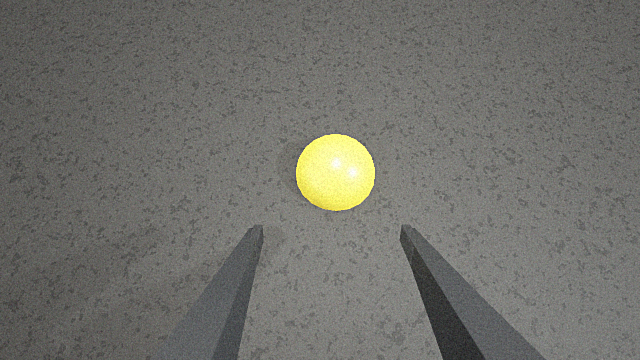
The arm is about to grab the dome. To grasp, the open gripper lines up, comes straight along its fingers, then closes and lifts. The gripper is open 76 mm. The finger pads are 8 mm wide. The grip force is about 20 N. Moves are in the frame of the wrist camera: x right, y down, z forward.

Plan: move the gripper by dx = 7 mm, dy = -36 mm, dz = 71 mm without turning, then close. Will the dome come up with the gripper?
No

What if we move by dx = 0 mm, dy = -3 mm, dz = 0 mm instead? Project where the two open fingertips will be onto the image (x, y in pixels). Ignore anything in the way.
[263, 226] and [400, 226]

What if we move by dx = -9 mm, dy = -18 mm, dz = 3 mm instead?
[248, 200] and [383, 200]
